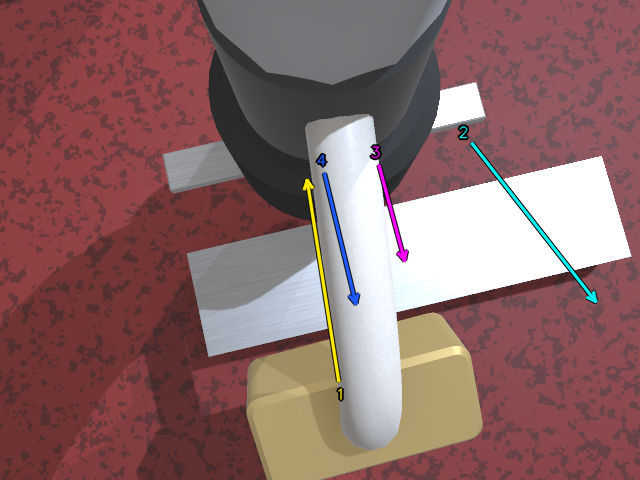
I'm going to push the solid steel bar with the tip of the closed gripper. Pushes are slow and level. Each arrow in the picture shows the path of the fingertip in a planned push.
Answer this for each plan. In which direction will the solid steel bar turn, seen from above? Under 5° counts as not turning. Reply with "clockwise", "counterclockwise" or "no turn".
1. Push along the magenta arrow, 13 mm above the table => no turn
